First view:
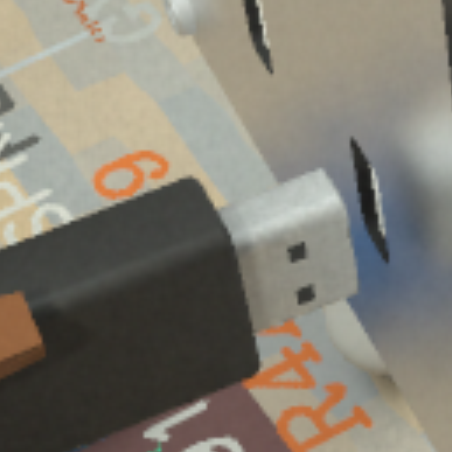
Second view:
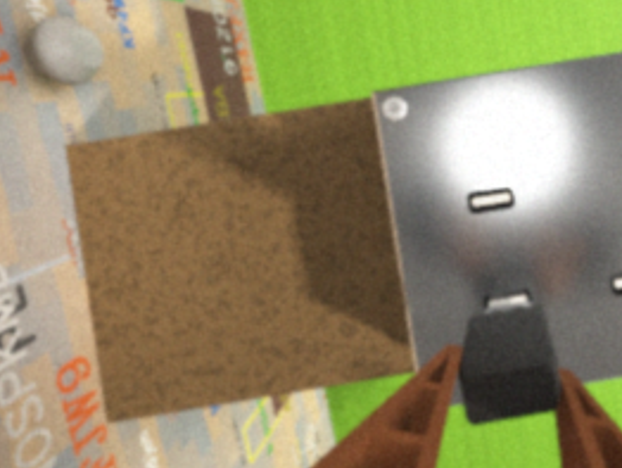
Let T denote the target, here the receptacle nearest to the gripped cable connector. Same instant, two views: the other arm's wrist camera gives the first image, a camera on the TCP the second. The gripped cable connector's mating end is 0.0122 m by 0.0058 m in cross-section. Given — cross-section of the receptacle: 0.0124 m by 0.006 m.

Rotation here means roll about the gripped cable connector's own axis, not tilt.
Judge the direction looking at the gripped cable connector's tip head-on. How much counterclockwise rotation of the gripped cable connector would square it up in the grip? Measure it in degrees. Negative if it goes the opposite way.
+22

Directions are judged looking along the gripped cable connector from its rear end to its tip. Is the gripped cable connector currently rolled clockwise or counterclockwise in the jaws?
counterclockwise
